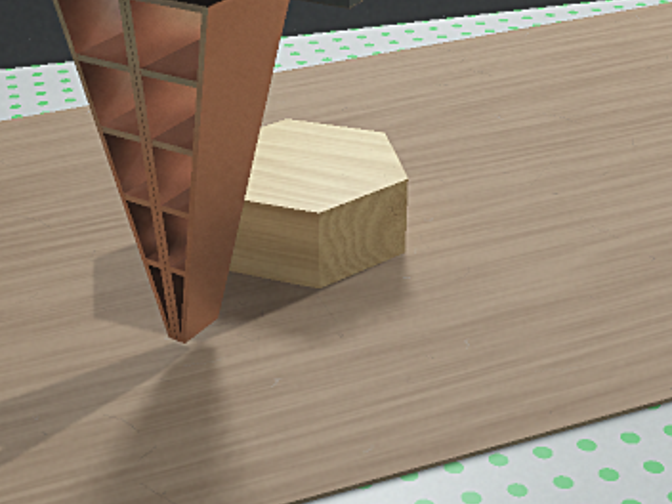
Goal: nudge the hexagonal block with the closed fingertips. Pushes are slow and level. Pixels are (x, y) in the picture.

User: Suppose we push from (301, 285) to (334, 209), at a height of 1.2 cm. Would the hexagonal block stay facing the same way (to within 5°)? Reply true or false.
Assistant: false
